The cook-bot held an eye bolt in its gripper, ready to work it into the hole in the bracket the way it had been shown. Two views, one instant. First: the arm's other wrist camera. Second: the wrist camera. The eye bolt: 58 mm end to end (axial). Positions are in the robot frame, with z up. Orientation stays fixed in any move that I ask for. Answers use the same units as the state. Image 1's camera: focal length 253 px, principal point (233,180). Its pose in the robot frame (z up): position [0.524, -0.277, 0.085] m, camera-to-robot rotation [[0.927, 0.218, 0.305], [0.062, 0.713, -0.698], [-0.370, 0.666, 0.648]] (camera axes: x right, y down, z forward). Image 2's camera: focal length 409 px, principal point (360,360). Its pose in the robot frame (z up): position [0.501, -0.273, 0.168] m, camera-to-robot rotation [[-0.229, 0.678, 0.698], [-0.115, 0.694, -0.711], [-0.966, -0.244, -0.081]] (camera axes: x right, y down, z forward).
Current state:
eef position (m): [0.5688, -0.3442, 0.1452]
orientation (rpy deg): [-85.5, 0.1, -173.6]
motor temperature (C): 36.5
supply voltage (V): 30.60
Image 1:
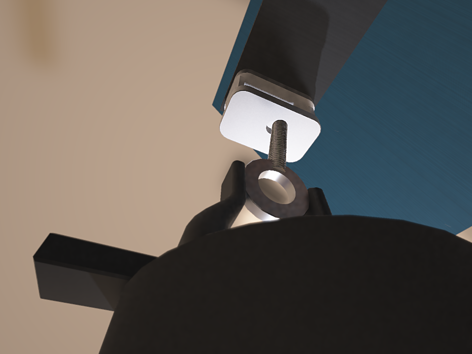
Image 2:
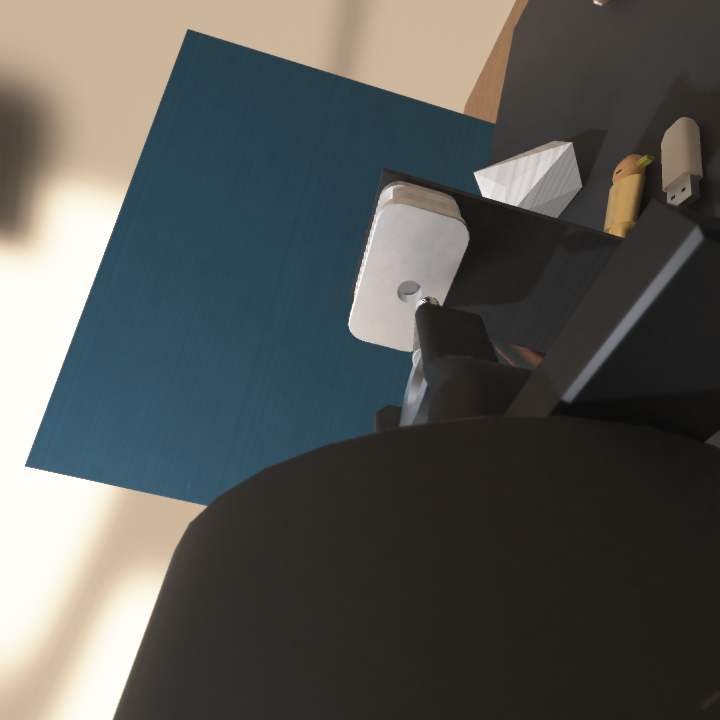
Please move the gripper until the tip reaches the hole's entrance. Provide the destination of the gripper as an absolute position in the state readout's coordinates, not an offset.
[0.5702, -0.3521, 0.1513]
